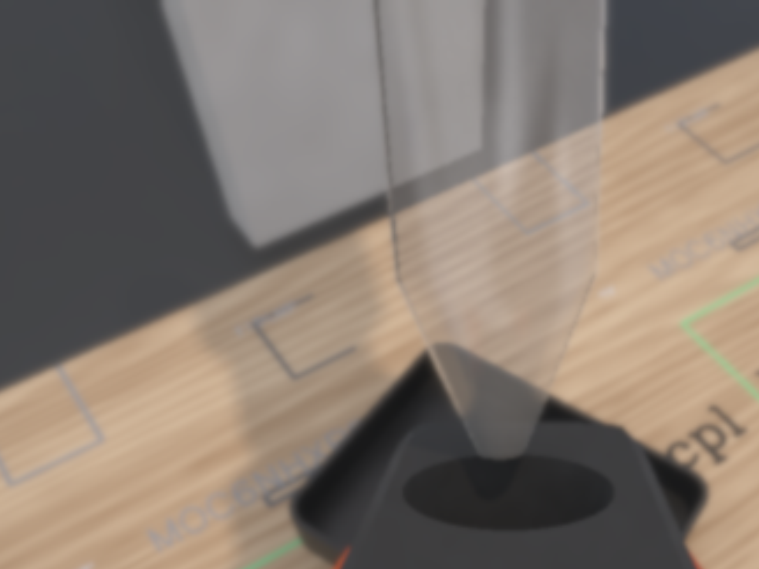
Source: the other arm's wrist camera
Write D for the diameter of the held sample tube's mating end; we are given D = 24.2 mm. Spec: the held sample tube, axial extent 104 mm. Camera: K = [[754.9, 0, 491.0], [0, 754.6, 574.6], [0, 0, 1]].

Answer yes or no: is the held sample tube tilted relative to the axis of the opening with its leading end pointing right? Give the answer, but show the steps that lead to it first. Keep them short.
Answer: Leading end at (501, 452)
30 mm back along its center line: (494, 198)
If it were straight, that would be at (501, 198)
The difference has a component of 7.1 px left
At about 8.75 px/mm, that's 7.1 / 8.75 = 0.8 mm
Its back end leans asin(0.8 / 30) = 2° that way, so its leading end points right
=> Yes
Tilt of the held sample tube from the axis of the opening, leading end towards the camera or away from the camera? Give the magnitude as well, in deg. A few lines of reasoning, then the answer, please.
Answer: If it were straight, the held sample tube would be seen about 72° from end-on
It's seen about 74° from end-on
Its back end leans 74 - 72 = 2° away from the camera, so its leading end points towards the camera
=> Towards, 2 degrees
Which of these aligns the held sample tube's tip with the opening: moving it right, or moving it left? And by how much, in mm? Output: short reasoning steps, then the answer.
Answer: Leading end at (501, 452), opening at (508, 487)
Gap along the axis ≈ 1.3 mm
Pushed straight in, it lands at (501, 461)
Its miss has a component of 7.1 px left
Scale that way ≈ 7.86 px/mm
Offset = 7.1 / 7.86 = 0.9 mm
=> Right, 0.9 mm
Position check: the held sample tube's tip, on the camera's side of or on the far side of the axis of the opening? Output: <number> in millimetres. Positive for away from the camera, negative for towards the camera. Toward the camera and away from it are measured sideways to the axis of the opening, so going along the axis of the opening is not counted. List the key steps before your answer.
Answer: Leading end at (501, 452), opening at (508, 487)
Gap along the axis ≈ 1.3 mm
Pushed straight in, it lands at (501, 461)
Its miss has a component of 25.9 px away from the camera
Scale that way ≈ 2.69 px/mm
Offset = 25.9 / 2.69 = 9.6 mm
=> 9.6
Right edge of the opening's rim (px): (613, 487)
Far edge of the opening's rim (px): (507, 454)
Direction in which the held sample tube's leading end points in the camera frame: [0.03, 0.90, 0.43]
